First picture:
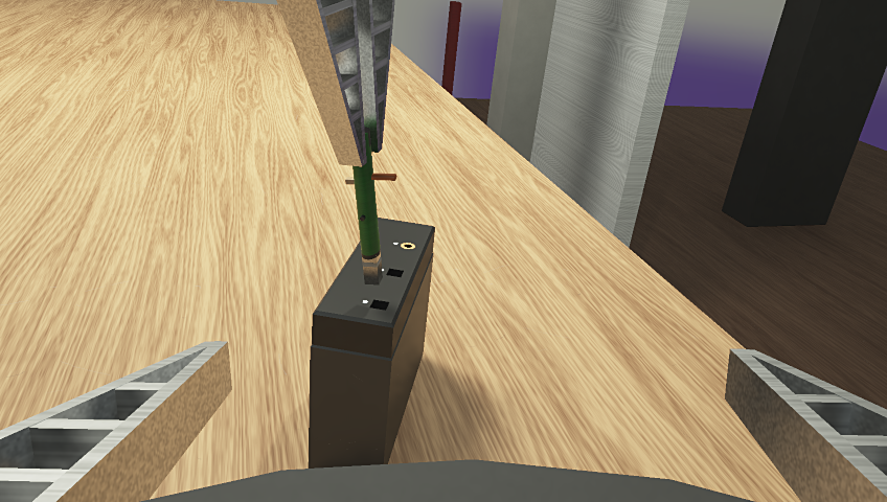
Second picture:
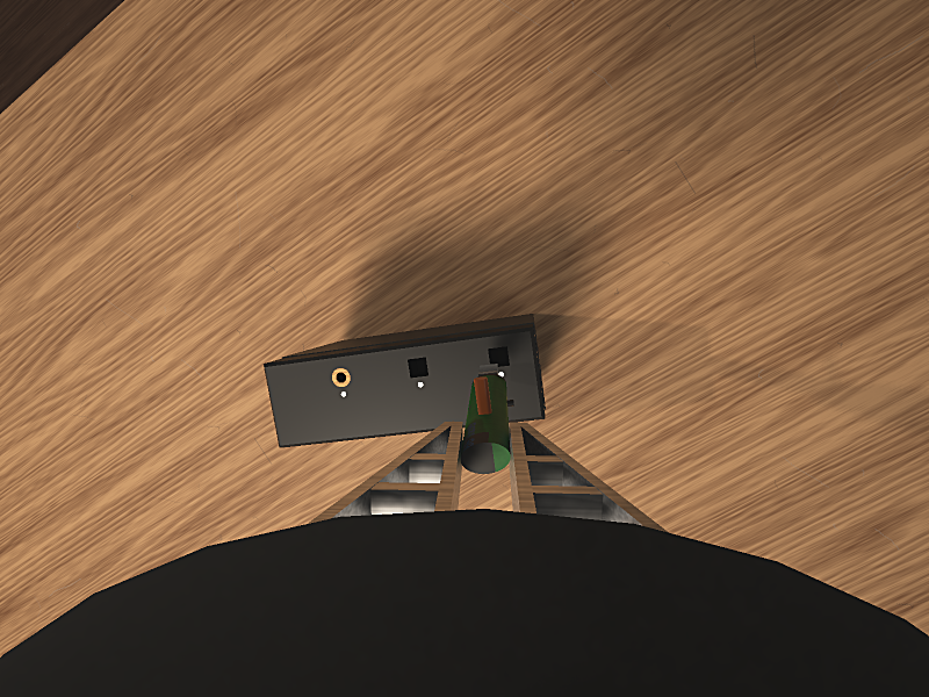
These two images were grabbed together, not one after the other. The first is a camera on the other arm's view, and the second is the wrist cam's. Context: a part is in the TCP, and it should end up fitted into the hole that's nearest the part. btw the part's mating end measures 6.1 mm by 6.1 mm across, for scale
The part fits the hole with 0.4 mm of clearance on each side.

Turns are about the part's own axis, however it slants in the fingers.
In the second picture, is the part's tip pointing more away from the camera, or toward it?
Away
